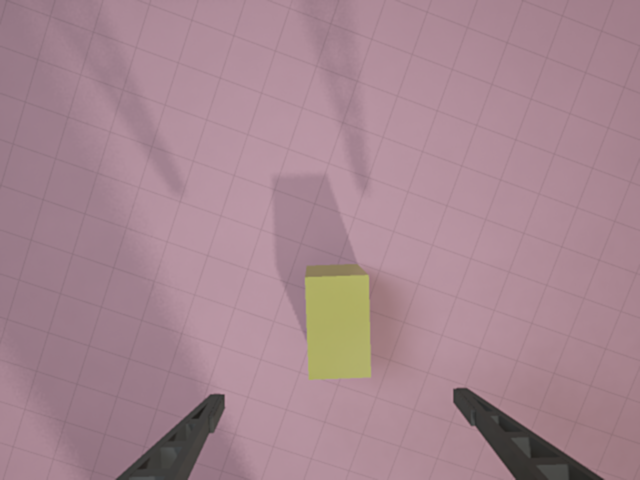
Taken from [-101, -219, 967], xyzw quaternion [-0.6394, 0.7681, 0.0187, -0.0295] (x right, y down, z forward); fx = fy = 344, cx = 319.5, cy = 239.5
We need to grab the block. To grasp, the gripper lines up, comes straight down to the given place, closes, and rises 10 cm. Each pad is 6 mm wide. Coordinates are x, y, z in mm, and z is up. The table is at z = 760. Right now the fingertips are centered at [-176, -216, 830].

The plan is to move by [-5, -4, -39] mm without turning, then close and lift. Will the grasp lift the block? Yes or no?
Yes

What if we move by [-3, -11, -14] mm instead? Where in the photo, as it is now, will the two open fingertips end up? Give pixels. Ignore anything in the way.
[257, 386] and [464, 381]

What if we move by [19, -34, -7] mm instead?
[299, 334] and [517, 330]

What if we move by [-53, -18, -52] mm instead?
[297, 434] and [460, 429]

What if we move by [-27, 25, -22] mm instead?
[196, 439] and [392, 434]
